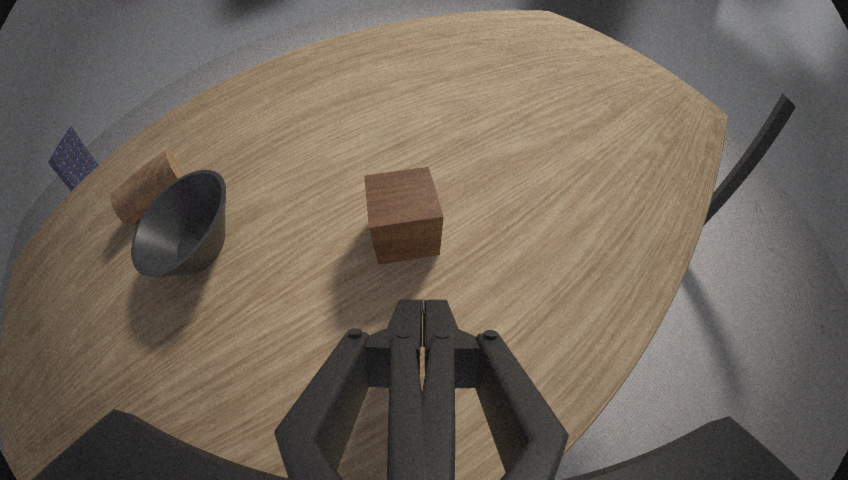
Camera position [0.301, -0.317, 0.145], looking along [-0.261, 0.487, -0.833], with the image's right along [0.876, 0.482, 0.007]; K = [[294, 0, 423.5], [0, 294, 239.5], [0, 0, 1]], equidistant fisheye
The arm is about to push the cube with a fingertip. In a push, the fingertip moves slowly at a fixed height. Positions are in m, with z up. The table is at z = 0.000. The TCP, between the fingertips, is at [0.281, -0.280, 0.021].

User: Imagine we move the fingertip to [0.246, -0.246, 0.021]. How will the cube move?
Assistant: It slides, and turns clockwise by about 10° (seen from above).

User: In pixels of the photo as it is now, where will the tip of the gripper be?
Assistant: [395, 228]

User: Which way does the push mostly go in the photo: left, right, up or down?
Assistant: up

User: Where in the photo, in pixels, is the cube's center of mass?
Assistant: [402, 216]
